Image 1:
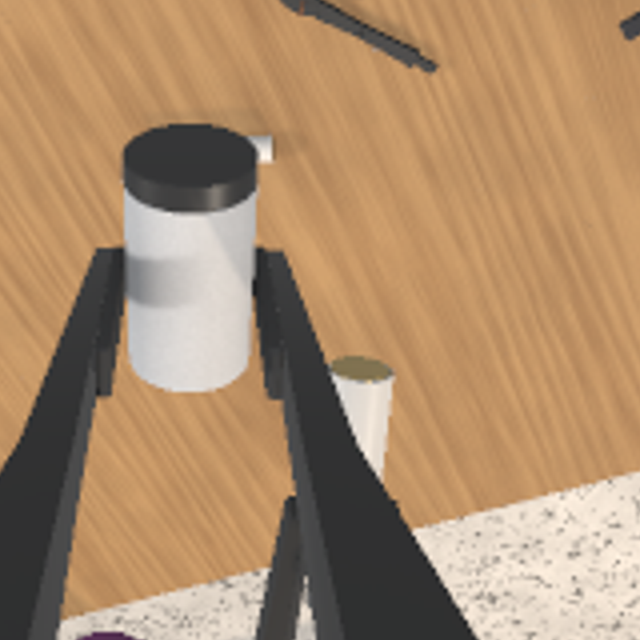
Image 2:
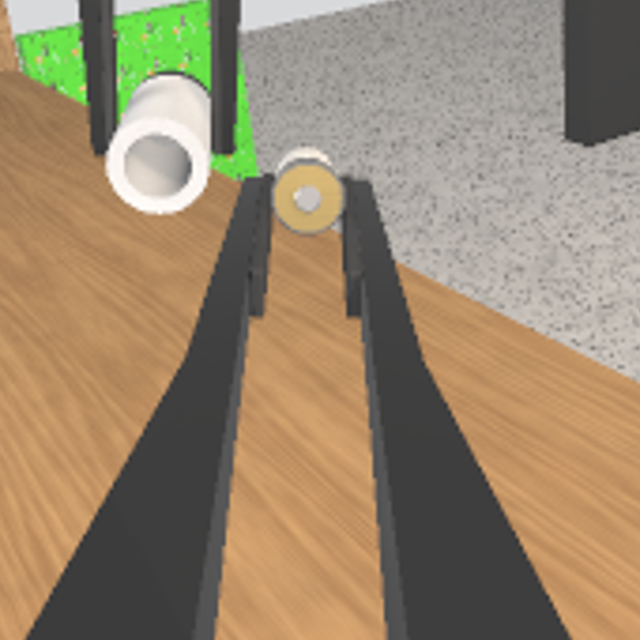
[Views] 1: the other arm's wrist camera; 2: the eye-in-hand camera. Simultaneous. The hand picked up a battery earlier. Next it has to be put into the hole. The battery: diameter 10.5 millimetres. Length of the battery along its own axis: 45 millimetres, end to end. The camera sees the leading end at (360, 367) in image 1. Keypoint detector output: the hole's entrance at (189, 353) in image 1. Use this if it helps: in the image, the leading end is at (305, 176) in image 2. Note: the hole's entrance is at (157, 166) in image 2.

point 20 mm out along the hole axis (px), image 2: (146, 206)
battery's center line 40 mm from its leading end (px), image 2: (307, 196)
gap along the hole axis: 3 mm
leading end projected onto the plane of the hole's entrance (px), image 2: (304, 170)
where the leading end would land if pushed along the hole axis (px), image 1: (362, 352)
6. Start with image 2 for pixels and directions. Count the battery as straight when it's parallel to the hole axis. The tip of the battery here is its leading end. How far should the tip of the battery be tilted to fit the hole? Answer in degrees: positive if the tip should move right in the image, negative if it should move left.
-3°
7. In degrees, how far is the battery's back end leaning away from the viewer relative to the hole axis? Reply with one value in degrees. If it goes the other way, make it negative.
-16
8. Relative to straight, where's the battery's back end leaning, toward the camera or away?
It's leaning toward the camera.
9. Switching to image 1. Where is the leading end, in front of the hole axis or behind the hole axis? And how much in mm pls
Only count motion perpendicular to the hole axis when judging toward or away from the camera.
behind, 3 mm
